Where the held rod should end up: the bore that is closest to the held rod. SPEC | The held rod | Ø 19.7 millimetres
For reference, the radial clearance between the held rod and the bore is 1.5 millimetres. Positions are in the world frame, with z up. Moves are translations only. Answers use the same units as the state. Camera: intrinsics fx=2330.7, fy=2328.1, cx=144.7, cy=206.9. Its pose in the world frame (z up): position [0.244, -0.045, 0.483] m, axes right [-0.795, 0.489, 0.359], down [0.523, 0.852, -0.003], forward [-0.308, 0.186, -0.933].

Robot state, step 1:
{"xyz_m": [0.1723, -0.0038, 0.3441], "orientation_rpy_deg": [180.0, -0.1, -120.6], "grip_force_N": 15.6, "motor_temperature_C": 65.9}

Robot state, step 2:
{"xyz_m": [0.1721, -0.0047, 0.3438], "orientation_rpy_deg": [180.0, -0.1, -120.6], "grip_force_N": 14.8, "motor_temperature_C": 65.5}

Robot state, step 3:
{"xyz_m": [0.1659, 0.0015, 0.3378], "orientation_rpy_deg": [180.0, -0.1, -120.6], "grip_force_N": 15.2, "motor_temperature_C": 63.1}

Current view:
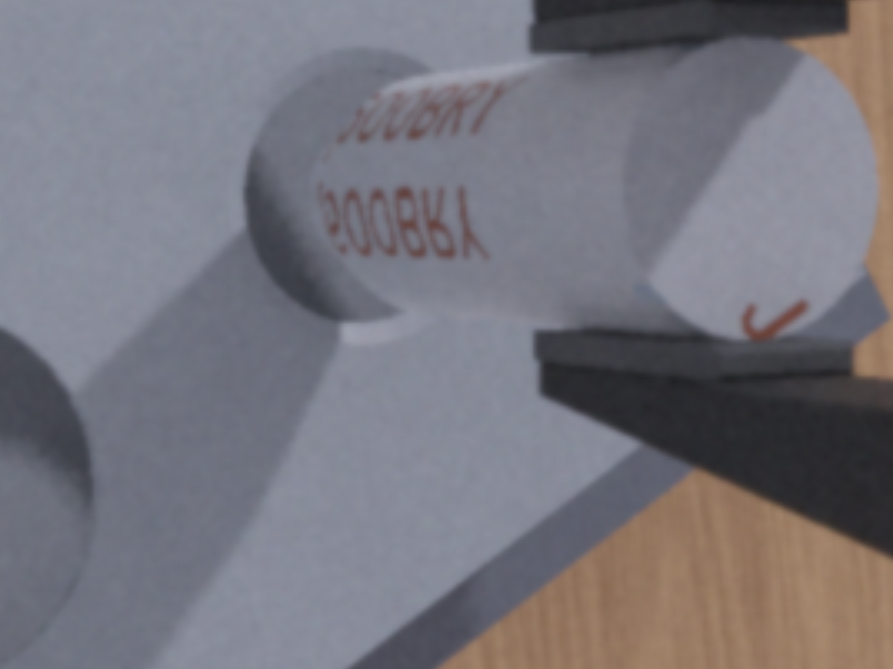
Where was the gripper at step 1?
[0.1723, -0.0038, 0.3441]
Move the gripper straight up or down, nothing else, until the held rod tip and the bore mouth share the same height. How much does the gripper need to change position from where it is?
[0.0000, 0.0000, -0.0034]
